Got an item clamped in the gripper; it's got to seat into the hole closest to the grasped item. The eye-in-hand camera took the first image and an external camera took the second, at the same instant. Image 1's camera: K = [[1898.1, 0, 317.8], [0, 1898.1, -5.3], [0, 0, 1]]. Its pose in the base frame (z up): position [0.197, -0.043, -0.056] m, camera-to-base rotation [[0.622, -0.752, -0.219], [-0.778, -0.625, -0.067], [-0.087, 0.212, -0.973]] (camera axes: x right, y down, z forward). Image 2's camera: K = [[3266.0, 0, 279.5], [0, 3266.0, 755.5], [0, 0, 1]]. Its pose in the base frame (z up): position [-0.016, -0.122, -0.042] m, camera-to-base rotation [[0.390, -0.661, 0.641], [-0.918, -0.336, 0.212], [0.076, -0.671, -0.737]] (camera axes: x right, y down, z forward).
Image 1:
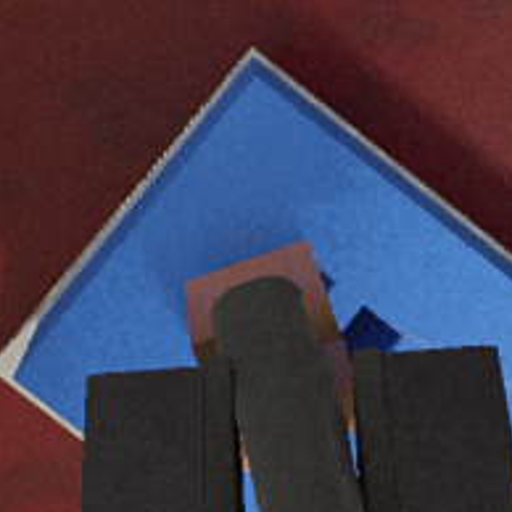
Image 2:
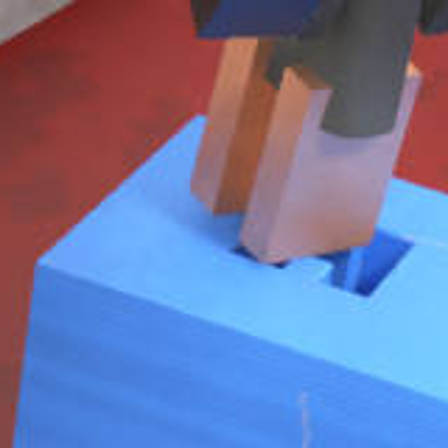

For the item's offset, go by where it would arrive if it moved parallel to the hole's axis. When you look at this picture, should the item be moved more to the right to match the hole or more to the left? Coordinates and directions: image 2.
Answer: right
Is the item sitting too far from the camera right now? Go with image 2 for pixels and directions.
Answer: Yes
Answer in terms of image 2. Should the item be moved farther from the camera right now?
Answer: No
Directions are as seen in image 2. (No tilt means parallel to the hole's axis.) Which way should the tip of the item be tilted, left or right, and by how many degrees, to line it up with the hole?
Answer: Right, 5 degrees
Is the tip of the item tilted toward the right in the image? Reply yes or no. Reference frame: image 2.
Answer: no
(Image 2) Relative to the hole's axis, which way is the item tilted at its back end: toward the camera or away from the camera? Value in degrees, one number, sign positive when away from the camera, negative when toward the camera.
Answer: -4
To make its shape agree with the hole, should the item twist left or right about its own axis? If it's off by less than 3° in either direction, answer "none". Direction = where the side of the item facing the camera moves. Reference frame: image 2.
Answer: right
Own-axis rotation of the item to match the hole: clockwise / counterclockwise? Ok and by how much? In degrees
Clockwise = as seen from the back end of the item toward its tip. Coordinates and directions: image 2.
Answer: counterclockwise, 32°
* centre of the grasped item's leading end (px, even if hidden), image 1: (266, 317)
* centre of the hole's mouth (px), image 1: (305, 347)
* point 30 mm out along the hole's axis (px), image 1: (327, 475)
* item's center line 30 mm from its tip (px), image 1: (307, 491)
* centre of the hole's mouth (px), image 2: (325, 245)
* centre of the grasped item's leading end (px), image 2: (278, 220)
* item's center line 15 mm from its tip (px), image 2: (333, 25)
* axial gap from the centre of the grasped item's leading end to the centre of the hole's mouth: 0.7 mm
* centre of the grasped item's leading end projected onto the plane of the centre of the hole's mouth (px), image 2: (276, 229)
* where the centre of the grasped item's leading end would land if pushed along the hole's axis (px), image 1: (266, 315)
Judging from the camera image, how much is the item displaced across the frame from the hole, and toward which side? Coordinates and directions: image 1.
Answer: 2.8 mm toward the left
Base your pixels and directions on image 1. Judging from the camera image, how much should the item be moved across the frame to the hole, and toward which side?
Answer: 2.8 mm toward the right
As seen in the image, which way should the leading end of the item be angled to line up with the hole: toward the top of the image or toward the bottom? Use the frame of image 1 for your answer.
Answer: bottom
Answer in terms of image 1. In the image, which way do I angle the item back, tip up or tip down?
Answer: Tip down
